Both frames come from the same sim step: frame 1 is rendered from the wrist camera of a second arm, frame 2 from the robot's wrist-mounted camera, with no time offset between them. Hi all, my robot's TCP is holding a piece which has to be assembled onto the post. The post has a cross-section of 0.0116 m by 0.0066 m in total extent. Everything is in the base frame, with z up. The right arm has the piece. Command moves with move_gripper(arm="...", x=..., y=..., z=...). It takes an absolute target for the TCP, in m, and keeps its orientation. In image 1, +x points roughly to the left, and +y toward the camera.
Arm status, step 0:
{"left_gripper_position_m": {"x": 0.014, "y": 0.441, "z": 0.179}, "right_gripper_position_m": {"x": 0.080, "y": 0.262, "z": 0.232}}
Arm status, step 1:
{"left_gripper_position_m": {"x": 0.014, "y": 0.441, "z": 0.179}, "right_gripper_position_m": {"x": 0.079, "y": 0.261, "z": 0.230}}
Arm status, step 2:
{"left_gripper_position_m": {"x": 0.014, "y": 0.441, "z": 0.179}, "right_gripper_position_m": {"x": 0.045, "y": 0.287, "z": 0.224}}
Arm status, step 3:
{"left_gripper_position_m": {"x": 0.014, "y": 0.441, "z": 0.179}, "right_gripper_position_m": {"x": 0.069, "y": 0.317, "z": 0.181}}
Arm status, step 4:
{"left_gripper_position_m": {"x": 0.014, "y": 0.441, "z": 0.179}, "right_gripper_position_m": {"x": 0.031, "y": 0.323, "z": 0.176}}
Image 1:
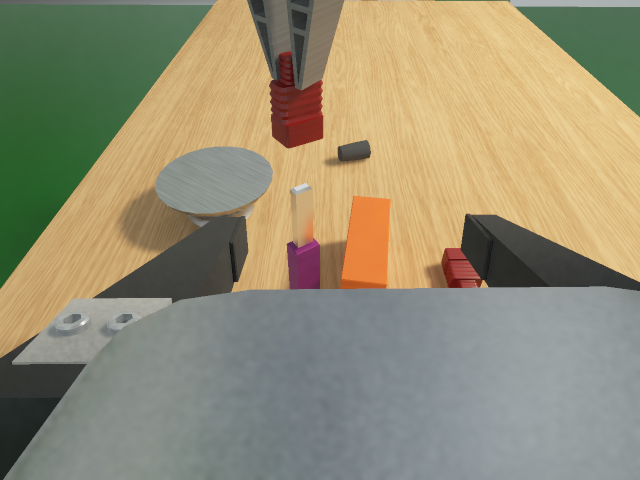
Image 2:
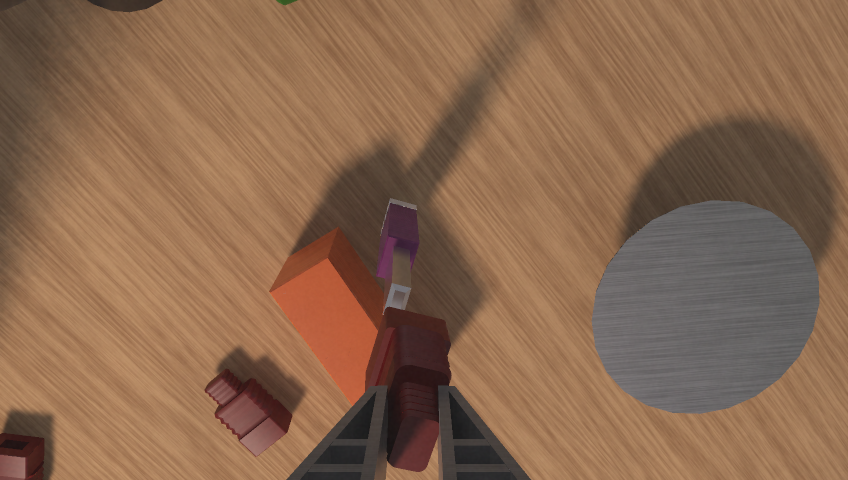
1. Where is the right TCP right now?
{"x": 0.031, "y": 0.323, "z": 0.176}
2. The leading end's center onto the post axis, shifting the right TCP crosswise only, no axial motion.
move_gripper(arm="right", x=0.030, y=0.326, z=0.176)
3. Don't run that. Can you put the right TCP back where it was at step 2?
move_gripper(arm="right", x=0.045, y=0.287, z=0.224)
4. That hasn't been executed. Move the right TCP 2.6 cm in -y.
move_gripper(arm="right", x=0.031, y=0.297, z=0.176)
